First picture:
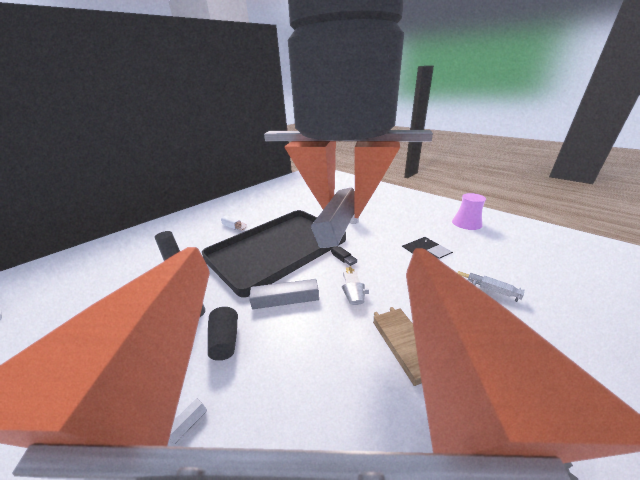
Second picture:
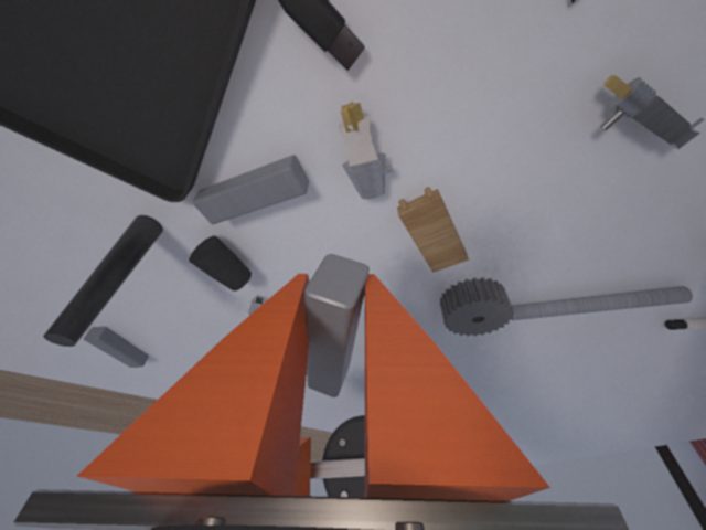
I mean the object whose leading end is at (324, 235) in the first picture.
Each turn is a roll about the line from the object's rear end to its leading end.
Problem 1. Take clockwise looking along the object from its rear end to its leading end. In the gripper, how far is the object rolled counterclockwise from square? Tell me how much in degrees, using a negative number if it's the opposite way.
-17.6
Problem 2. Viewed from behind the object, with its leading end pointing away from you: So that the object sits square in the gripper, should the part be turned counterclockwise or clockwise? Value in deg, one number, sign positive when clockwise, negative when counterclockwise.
-17.6
